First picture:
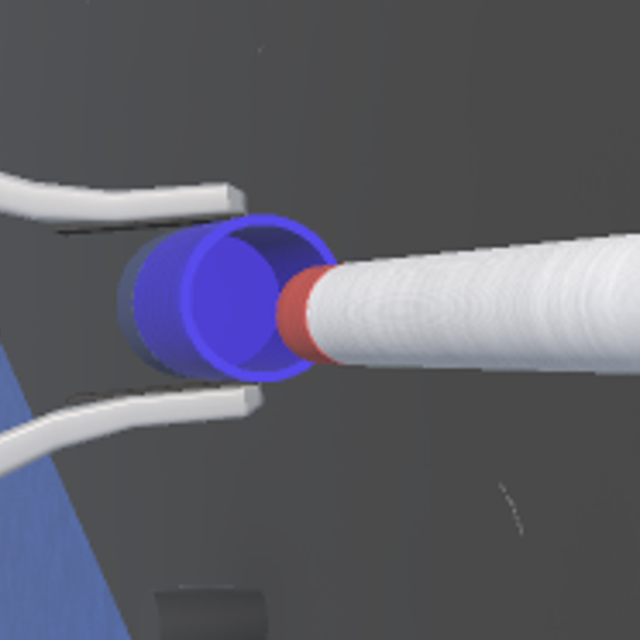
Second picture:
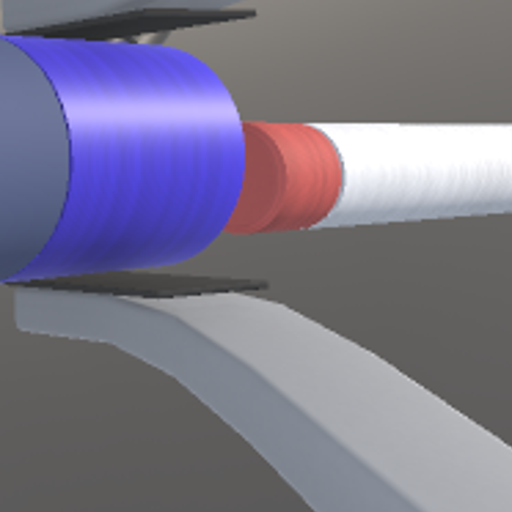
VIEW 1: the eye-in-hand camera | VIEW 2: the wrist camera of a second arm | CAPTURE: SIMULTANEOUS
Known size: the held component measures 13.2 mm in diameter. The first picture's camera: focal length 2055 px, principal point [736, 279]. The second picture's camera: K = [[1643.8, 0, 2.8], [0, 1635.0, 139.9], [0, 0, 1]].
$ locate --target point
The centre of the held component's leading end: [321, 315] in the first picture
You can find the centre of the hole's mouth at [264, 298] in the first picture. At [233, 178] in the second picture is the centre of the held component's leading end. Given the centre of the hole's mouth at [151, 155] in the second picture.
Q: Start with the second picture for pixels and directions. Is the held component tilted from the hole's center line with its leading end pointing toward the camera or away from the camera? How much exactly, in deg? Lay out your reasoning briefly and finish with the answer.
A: Leading end at [233, 178]
50 mm back along its center line: [433, 171]
If it were straight, that would be at [434, 170]
The difference has a component of 0.6 px away from the camera
At about 6.62 px/mm, that's 0.6 / 6.62 = 0.1 mm
Its tail end leans asin(0.1 / 50) = 0° that way
Final answer: 0 deg
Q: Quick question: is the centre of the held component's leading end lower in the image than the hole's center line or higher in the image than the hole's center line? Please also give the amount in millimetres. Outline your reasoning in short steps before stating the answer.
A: Leading end at [233, 178], hole at [151, 155]
Gap along the axis ≈ 18.8 mm
Pushed straight in, it lands at [136, 182]
Its miss has a component of 26.0 px down in the image
Scale that way ≈ 9.25 px/mm
Offset = 26.0 / 9.25 = 2.8 mm
Final answer: Lower, 2.8 mm
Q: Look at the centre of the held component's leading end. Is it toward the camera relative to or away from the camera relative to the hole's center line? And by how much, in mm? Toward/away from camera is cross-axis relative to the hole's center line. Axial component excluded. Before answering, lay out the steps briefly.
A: The second picture: leading end at [233, 178], hole at [151, 155]
The first picture: leading end at [321, 315], hole at [264, 298]
Let g be the gap along the axis, d the offset away from the second picture's camera, and s the offset downward in the second picture
s ≈ 2.8 mm
In the second picture it looks 9.5 mm out along the axis: 0.59 g - 0.8 d + 0.01 s = 9.5
In the first picture it looks 7.4 mm out along the axis: 0.28 g + 0.96 d + 0.01 s = 7.4
Solving: g = 19.0 mm, d = 2.1 mm
Final answer: Away, 2.1 mm
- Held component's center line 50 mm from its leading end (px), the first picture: [461, 310]
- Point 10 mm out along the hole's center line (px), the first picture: [285, 296]
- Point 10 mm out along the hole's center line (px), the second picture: [204, 154]
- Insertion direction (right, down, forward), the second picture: [-0.66, 0.00, -0.75]
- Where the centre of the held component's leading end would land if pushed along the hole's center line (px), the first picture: [280, 316]
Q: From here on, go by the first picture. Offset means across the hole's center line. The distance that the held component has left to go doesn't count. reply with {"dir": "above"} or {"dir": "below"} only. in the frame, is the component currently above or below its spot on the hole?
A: {"dir": "below"}
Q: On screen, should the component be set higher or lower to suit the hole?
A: higher
